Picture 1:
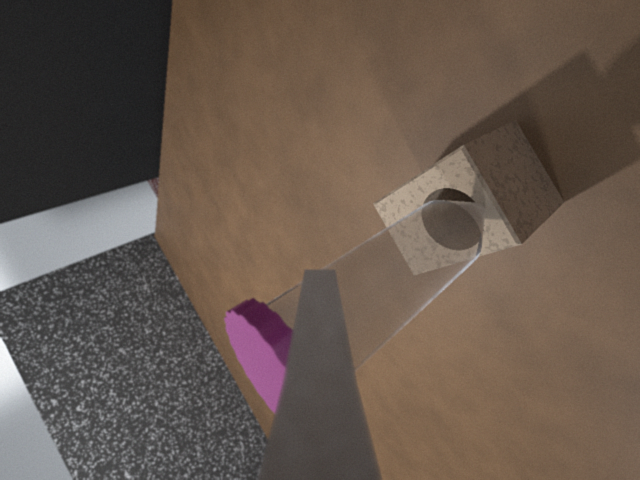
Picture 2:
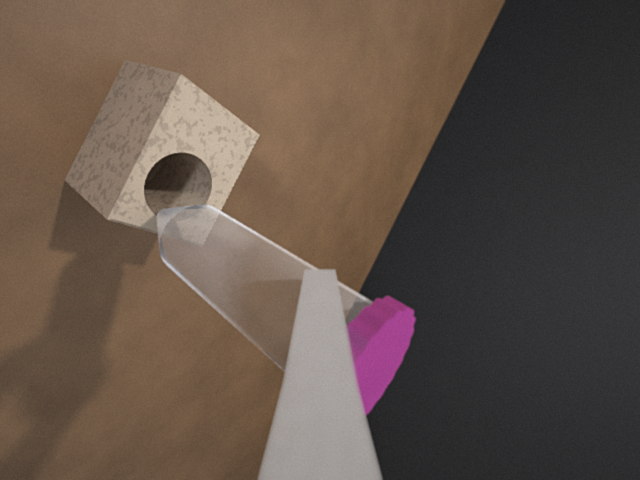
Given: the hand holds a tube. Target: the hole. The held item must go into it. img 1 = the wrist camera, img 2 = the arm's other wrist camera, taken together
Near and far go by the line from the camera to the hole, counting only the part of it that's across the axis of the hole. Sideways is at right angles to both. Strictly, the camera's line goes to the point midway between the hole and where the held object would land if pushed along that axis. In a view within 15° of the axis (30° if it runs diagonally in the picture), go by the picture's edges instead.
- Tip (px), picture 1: (477, 210)
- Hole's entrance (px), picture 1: (450, 220)
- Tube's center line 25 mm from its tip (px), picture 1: (444, 235)
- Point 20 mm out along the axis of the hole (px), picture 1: (425, 237)
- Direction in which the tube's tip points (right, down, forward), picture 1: [0.73, -0.41, 0.54]
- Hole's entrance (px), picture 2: (180, 188)
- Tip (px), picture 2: (164, 216)
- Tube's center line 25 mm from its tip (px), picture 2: (196, 239)
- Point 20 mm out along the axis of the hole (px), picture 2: (207, 204)
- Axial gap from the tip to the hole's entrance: 0.2 mm
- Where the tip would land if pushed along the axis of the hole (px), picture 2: (164, 216)
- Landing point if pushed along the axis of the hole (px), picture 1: (477, 210)
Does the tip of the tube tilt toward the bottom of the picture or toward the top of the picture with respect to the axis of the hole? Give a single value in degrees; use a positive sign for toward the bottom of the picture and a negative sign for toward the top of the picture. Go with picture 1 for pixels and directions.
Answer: -1
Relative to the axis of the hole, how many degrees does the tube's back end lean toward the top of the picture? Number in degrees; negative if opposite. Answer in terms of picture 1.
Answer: -1
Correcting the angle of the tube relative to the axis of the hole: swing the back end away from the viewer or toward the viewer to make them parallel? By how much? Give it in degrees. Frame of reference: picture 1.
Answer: 1° toward
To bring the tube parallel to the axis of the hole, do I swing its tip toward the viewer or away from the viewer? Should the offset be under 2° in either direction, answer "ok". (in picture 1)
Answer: ok
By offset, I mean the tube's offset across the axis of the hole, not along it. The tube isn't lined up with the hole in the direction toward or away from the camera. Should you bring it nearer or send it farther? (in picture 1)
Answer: Farther
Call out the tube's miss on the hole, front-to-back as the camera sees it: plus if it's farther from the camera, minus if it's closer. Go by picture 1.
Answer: -13.1 mm
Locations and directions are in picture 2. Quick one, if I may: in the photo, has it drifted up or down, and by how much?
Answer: Down, 13.3 mm
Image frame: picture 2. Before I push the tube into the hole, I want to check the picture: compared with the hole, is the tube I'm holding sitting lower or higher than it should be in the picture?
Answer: lower
